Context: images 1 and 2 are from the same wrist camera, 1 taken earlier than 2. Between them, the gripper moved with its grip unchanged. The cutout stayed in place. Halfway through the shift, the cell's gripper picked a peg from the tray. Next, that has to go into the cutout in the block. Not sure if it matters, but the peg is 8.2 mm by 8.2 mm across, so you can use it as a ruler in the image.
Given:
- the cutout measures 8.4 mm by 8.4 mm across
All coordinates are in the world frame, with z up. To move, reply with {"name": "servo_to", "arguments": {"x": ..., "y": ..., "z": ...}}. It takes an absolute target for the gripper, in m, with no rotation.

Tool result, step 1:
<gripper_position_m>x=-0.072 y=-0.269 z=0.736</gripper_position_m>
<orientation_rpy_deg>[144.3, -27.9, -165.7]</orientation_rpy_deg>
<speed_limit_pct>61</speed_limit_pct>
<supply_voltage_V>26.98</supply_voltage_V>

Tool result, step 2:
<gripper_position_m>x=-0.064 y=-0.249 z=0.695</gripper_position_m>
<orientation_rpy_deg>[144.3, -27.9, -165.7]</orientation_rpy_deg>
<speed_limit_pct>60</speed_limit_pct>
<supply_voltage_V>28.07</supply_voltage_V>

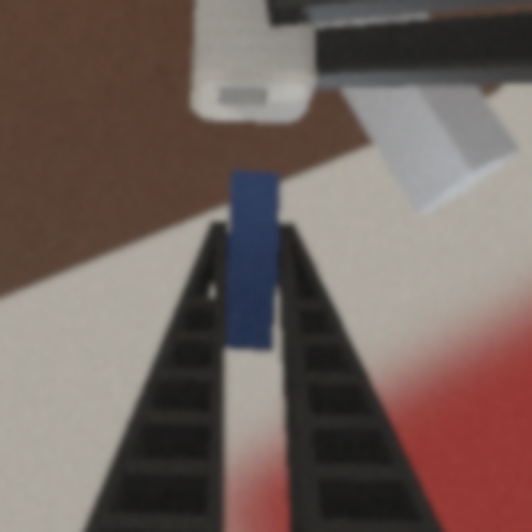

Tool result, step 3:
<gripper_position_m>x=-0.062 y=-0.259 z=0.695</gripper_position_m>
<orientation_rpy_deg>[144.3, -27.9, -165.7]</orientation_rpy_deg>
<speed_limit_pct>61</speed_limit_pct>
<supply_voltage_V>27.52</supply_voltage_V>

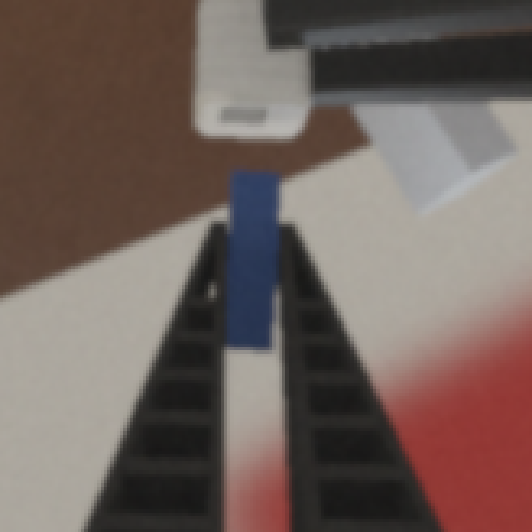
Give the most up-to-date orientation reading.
[144.3, -27.9, -165.7]
